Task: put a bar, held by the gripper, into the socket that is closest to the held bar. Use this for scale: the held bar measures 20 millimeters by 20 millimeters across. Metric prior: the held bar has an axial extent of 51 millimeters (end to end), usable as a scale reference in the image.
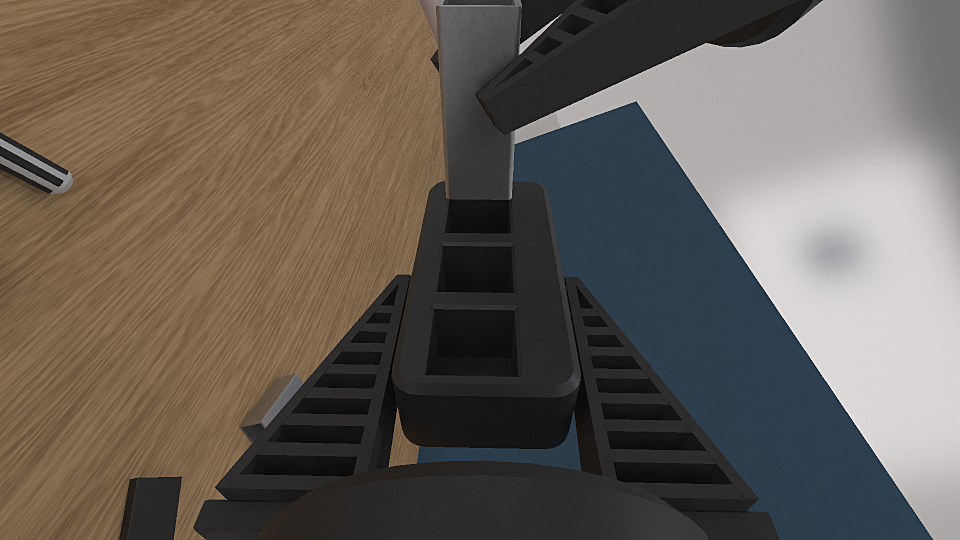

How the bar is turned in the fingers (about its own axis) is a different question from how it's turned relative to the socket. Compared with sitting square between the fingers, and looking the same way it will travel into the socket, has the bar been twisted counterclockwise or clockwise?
clockwise
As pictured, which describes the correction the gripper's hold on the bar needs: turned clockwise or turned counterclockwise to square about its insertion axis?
It needs to be turned counterclockwise.
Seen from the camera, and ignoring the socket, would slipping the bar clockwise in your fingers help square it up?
No
